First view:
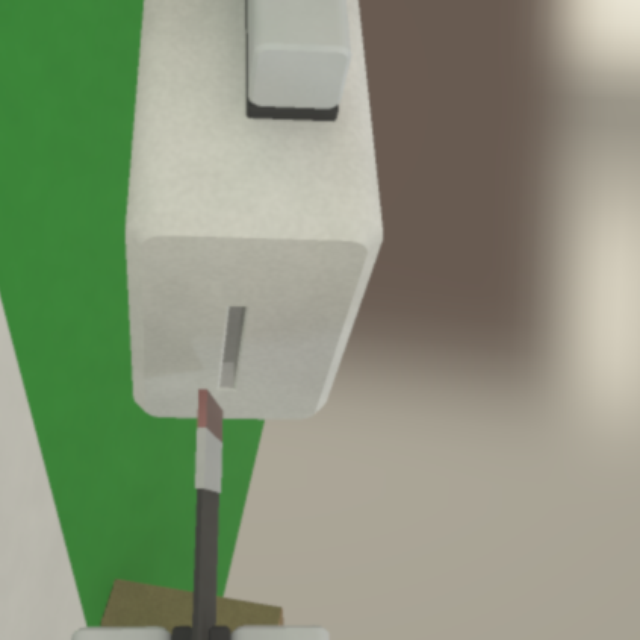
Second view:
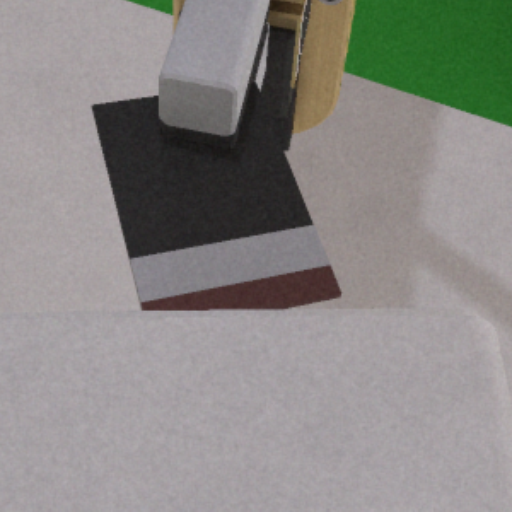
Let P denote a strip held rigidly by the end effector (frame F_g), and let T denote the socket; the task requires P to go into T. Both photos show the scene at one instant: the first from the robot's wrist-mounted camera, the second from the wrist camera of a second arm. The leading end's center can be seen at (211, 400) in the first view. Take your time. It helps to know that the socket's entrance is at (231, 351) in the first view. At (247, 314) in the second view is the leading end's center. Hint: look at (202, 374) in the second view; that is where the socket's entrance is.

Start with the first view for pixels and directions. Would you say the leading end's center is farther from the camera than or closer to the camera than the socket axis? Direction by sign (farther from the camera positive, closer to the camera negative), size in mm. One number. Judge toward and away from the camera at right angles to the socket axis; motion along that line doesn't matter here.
-5.3
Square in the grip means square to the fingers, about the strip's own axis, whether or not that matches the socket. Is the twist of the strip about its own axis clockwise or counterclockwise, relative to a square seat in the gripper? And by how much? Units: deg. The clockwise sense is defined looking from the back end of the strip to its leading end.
Counterclockwise, 5 deg
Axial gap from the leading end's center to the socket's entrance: 8.6 mm
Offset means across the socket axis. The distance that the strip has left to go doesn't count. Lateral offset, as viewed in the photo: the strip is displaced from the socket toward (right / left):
Left
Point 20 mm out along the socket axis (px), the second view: (204, 218)
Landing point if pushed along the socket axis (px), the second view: (248, 385)
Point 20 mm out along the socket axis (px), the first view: (231, 513)
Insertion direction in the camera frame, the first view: [-0.01, -0.78, 0.63]
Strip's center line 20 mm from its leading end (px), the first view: (206, 587)
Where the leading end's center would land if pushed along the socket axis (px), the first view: (212, 333)
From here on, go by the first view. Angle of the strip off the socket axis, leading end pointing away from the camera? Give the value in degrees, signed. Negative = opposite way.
-16
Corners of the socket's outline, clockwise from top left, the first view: (229, 307), (246, 307), (233, 390), (219, 389)
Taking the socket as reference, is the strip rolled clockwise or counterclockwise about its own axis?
Counterclockwise
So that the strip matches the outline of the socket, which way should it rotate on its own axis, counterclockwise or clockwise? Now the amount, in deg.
Clockwise, 7 deg
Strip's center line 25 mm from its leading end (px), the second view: (193, 150)
